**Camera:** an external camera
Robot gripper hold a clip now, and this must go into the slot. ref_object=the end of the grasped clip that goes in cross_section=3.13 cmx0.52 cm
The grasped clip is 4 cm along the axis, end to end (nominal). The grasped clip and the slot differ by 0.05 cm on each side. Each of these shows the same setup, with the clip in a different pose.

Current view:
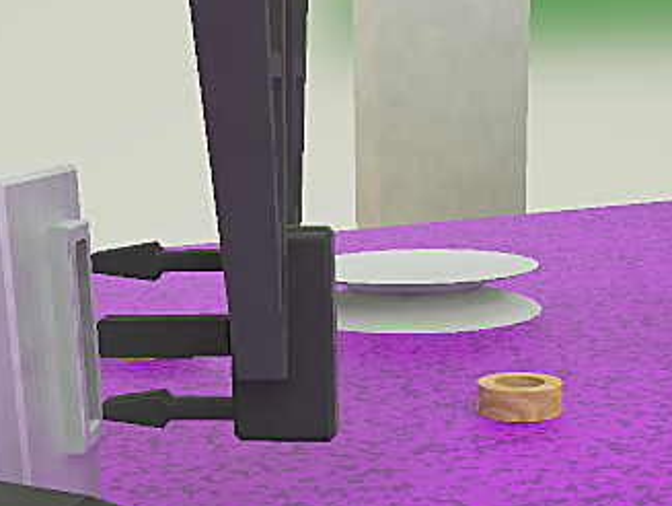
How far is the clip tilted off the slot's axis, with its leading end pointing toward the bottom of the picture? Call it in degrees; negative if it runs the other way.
0

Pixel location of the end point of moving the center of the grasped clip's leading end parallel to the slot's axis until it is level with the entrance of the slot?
(88, 336)

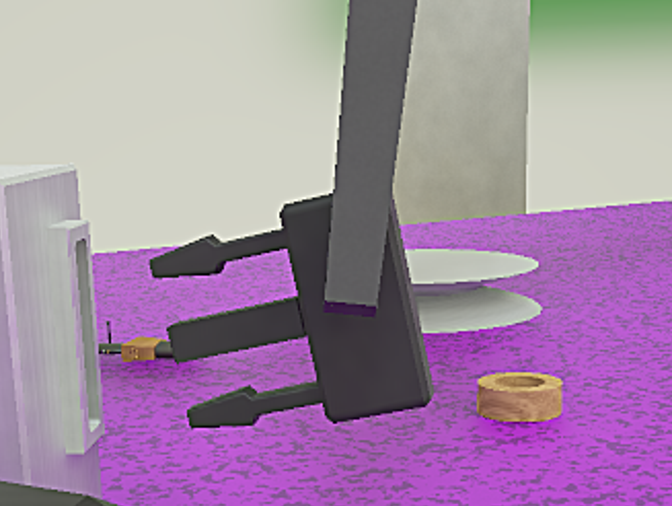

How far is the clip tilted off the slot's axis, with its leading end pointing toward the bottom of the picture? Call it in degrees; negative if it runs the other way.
11

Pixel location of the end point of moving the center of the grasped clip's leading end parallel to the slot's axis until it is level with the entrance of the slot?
(80, 343)

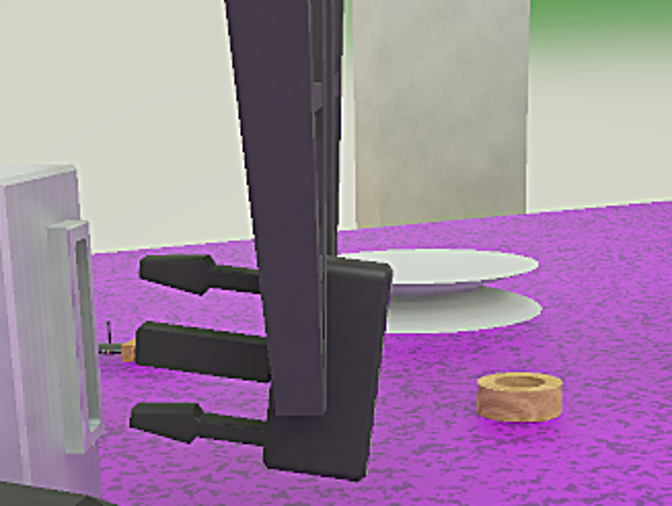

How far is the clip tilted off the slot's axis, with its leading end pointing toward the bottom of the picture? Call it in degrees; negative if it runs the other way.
-8

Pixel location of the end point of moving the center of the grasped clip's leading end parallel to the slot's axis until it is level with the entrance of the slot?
(77, 342)

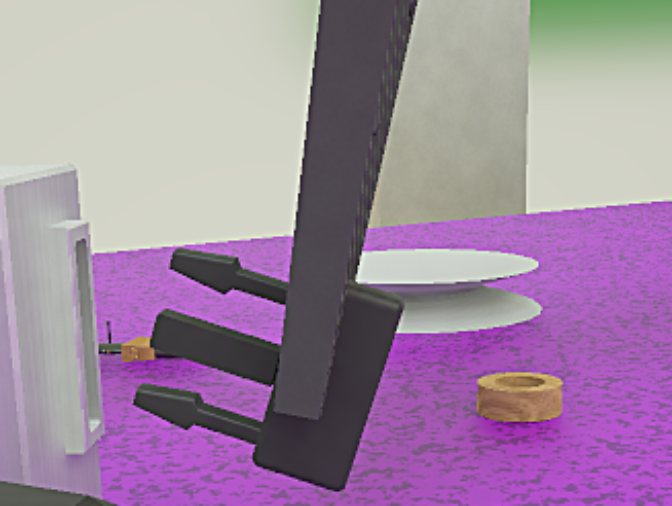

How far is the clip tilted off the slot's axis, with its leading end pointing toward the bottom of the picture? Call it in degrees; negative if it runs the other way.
-18

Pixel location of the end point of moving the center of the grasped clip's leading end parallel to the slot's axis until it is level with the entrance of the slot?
(99, 327)

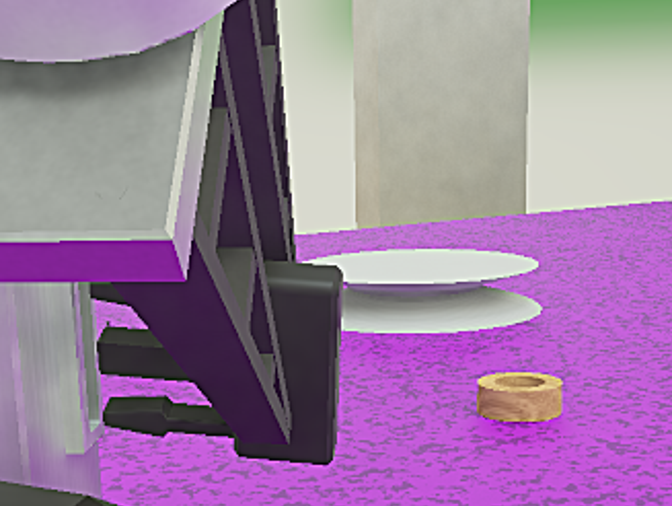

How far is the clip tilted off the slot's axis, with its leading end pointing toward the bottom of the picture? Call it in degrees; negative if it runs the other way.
-5

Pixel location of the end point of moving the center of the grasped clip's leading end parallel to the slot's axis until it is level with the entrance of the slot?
(82, 349)

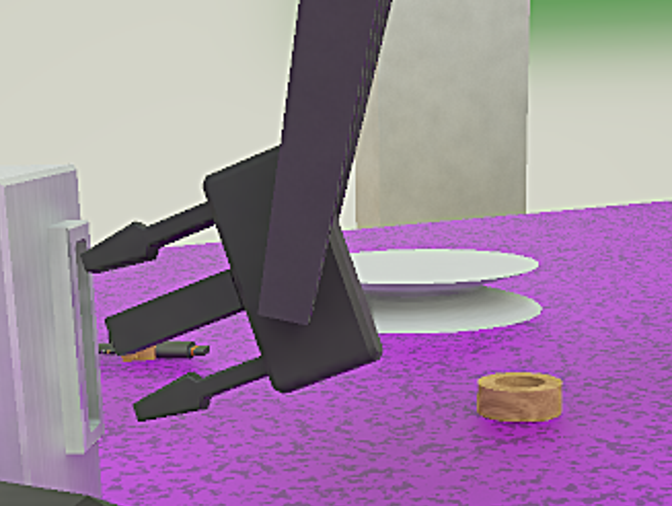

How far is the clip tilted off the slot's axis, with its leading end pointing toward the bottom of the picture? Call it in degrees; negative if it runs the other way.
20

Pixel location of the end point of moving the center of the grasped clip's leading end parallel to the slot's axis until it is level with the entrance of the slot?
(68, 338)

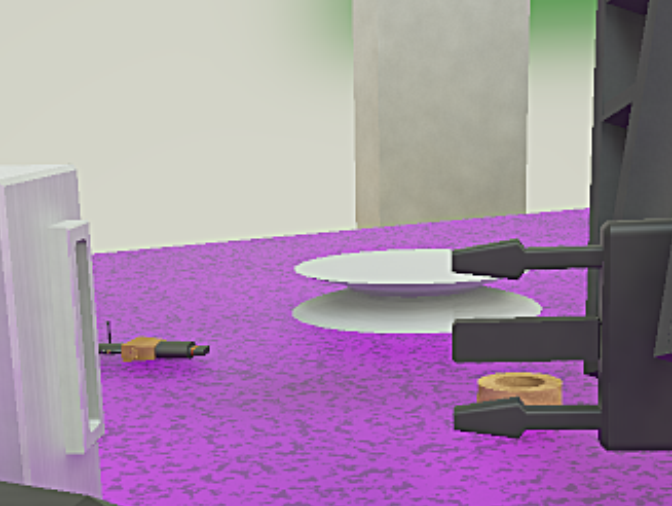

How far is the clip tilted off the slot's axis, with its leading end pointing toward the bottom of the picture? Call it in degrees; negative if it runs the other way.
1

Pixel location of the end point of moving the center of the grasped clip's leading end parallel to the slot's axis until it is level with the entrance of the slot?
(79, 342)

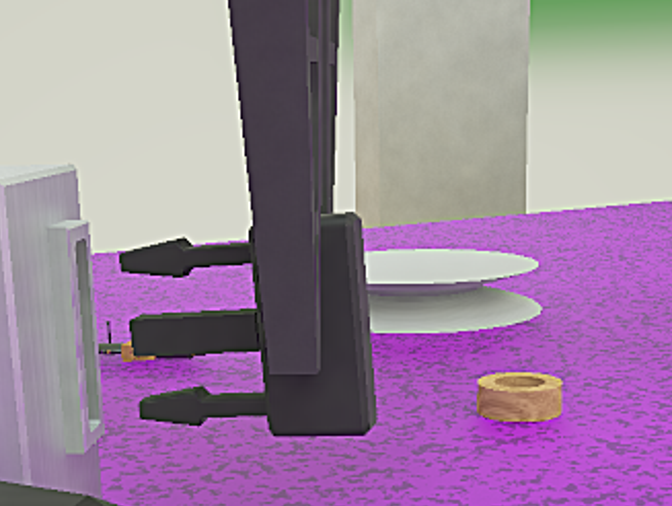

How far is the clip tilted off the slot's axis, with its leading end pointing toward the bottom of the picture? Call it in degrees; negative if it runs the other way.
2

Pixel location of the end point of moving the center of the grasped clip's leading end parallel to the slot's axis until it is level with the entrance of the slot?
(88, 335)
